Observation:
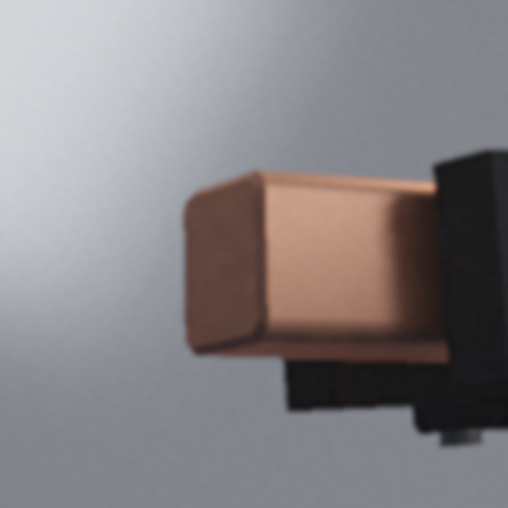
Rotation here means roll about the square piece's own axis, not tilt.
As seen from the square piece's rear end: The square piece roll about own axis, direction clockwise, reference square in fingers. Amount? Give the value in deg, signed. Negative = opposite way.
0
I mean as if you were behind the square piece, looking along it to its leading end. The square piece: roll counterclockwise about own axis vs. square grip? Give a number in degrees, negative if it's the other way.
0
